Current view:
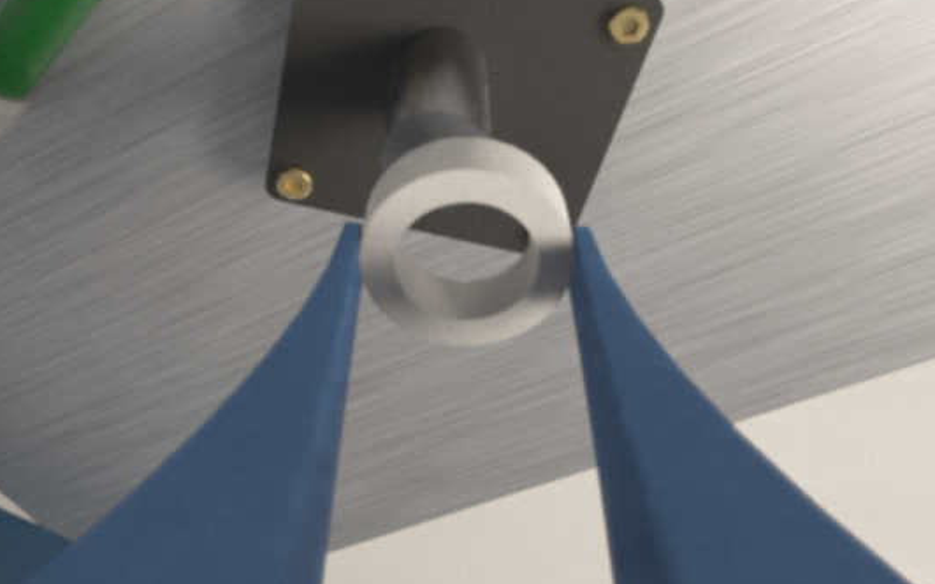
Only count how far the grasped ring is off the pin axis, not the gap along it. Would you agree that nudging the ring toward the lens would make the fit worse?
No
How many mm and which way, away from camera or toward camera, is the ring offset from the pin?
3.0 mm away from the camera.
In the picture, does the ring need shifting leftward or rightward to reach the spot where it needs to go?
It needs shifting leftward.
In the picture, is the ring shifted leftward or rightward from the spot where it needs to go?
It's shifted rightward.
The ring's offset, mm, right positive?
4.2 mm
